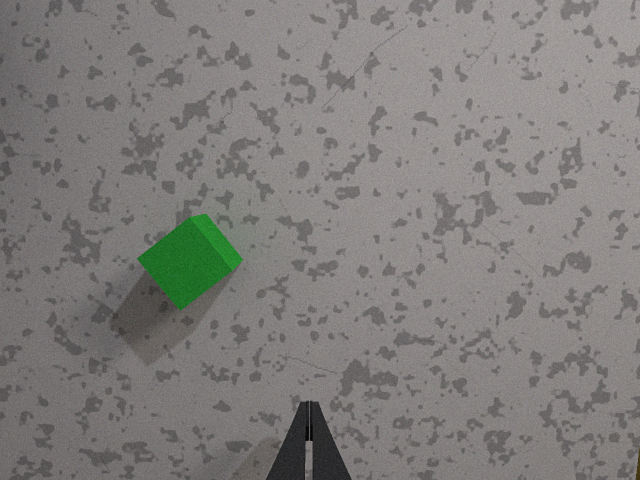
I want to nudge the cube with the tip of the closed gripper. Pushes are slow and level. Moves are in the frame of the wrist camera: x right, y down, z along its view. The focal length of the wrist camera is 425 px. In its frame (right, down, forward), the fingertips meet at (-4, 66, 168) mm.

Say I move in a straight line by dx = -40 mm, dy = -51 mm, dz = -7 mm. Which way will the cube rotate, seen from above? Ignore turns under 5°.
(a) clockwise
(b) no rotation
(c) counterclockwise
b
